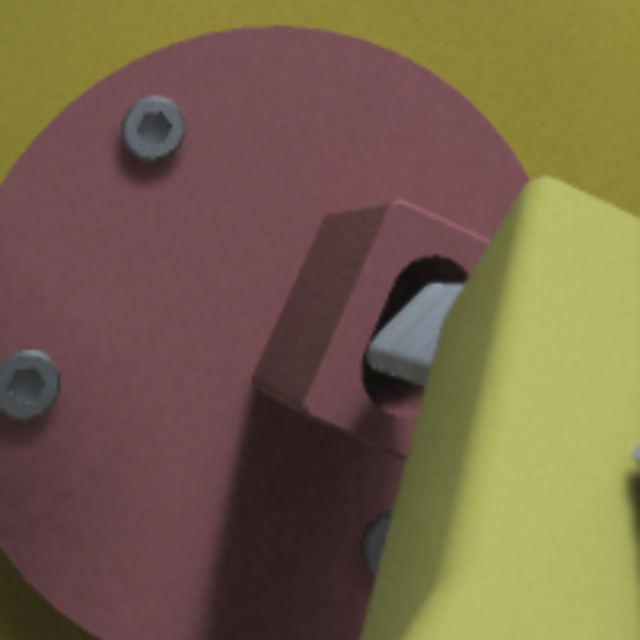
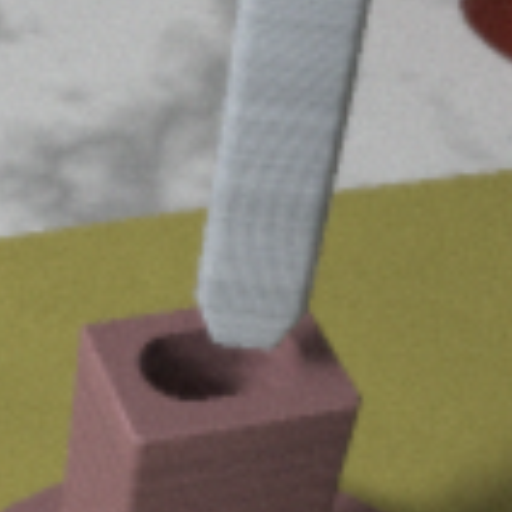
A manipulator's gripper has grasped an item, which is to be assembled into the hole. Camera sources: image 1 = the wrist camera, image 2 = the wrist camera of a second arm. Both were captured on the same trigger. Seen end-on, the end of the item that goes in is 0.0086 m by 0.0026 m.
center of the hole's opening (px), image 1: (419, 334)
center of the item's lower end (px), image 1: (400, 325)
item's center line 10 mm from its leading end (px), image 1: (423, 329)
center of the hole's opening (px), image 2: (221, 360)
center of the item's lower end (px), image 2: (244, 339)
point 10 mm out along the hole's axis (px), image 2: (238, 265)
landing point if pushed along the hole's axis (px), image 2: (236, 384)
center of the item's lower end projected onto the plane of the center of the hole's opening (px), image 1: (389, 323)
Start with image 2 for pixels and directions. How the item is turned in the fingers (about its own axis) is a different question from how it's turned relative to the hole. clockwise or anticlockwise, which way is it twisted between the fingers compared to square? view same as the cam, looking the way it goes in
clockwise
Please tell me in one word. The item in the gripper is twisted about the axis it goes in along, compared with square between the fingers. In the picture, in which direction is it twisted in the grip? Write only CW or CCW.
CW
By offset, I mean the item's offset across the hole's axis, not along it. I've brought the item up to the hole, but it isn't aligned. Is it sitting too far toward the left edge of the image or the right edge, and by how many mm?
The right edge, 1.5 mm
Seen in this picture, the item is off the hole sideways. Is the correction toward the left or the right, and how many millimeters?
Toward the left, 1.5 mm
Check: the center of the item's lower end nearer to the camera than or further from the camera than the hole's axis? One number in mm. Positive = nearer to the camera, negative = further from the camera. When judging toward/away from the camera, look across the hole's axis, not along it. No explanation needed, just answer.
+2.3
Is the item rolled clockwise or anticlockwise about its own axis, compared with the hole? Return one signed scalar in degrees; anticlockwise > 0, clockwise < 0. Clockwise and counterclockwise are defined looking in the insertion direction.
-22
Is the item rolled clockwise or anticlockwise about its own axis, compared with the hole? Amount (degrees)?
22° clockwise
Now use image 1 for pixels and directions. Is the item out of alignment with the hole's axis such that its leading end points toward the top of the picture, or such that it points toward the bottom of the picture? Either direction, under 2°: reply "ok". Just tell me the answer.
ok
